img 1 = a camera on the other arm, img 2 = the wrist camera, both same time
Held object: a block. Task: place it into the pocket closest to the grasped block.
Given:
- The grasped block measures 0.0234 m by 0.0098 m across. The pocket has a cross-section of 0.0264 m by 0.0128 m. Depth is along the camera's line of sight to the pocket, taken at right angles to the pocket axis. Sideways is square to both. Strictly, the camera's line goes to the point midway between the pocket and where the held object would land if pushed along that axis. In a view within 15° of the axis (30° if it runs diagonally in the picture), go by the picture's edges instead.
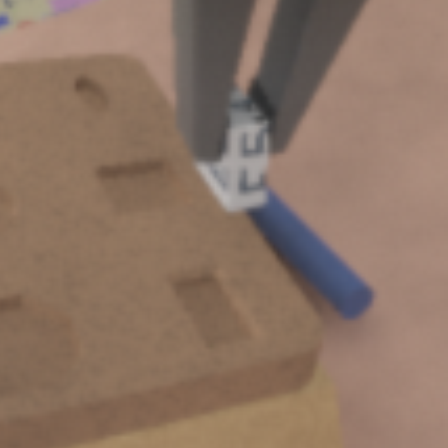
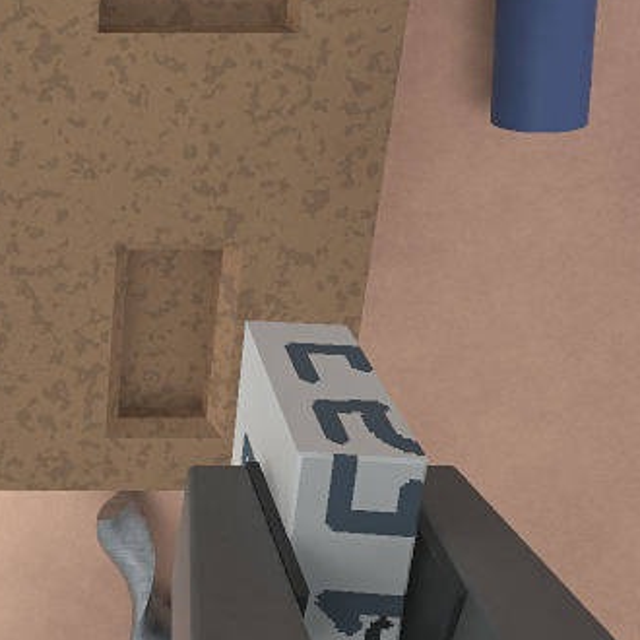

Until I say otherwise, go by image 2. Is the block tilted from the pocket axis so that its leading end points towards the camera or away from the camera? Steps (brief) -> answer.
If it were straight, the block would be seen about 37° from end-on
It's seen about 32° from end-on
Its back end leans 37 - 32 = 5° towards the camera, so its leading end points away from the camera
Answer: Away
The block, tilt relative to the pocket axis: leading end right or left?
Right
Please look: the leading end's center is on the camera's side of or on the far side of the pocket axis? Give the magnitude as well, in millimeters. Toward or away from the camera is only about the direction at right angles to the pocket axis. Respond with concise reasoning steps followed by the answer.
Image 2: leading end at [283, 424], pocket at [171, 343]
Image 1: leading end at [228, 183], pocket at [213, 303]
Let g be the gap along the axis, d the offset away from image 2's camera, and s the offset to the right in image 2
s ≈ 7.4 mm
In image 2 it looks 11.8 mm out along the axis: 0.52 g + 0.86 d - 0.04 s = 11.8
In image 1 it looks 31.0 mm out along the axis: 0.74 g - 0.37 d + 0.56 s = 31.0
Solving: g = 33.3 mm, d = -6.0 mm
Answer: 6.0 mm to the camera's side
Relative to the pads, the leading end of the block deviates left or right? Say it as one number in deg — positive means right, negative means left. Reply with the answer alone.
7
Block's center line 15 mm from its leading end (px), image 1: [229, 133]
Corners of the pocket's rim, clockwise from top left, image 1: [172, 276], [215, 268], [255, 332], [210, 341]
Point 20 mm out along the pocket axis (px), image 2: [207, 424]
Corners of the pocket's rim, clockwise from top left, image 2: [131, 255], [227, 255], [210, 426], [119, 426]
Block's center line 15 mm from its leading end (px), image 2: [317, 512]
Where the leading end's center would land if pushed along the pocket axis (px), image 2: [204, 286]
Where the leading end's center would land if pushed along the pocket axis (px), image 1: [213, 280]
